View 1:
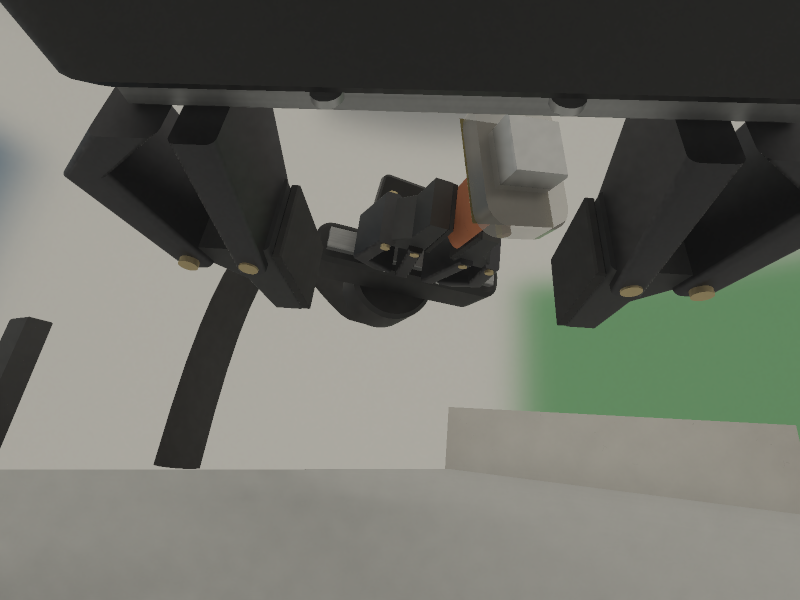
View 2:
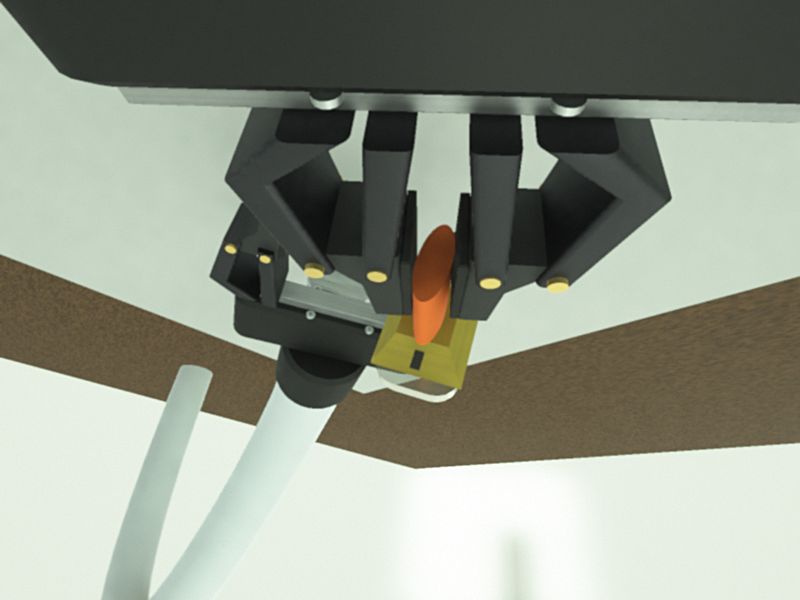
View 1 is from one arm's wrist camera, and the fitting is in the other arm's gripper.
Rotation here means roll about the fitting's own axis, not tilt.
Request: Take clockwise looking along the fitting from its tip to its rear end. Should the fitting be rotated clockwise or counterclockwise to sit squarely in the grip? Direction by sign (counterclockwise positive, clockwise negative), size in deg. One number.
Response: -12
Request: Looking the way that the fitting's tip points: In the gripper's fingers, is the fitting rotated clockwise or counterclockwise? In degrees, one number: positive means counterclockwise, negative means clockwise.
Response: -12
